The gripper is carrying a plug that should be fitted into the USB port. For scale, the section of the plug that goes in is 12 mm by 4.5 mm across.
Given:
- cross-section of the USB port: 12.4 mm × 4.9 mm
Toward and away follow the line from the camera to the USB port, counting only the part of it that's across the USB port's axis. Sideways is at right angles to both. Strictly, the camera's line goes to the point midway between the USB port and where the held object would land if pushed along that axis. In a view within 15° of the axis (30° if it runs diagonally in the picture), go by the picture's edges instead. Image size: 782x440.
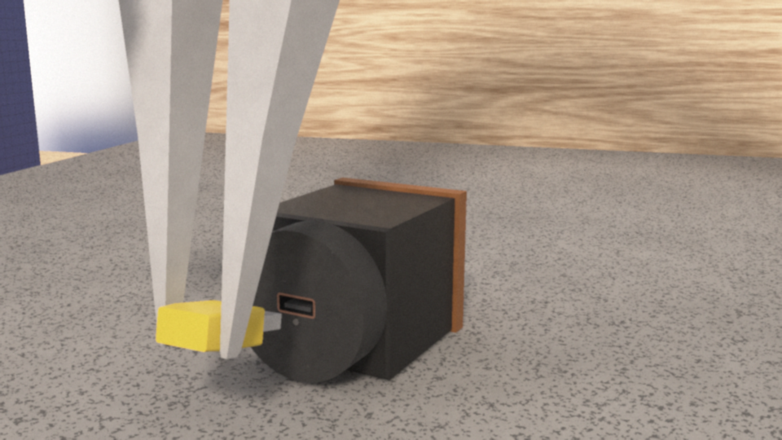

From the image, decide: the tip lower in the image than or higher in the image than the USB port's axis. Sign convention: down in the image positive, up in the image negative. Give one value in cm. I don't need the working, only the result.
-0.1
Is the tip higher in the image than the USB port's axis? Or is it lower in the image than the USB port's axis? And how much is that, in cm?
Higher, 0.1 cm
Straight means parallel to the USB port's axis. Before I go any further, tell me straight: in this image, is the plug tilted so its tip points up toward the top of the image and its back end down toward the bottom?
No
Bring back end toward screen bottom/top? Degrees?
Toward screen bottom, 12.7°
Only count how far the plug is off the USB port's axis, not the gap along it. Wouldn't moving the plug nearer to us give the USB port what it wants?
Yes
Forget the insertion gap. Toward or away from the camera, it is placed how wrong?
Too far away from the camera
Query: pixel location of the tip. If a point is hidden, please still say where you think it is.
(264, 318)
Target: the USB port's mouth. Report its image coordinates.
(296, 305)
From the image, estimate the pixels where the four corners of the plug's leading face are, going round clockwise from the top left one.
(248, 308), (282, 313), (280, 329), (247, 323)
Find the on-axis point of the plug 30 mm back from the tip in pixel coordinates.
(191, 327)
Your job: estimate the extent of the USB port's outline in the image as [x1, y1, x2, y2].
[279, 294, 313, 316]
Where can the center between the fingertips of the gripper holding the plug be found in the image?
(198, 351)
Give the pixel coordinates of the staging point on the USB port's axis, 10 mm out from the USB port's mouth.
(276, 315)
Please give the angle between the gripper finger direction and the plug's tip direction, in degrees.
90.0 degrees
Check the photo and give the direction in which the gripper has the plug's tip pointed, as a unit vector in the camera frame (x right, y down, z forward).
[0.48, 0.03, 0.87]
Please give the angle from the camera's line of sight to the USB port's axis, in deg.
39.8 degrees
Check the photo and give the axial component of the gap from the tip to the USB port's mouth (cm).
1.4 cm
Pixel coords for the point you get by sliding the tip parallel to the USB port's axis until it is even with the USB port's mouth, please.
(292, 303)
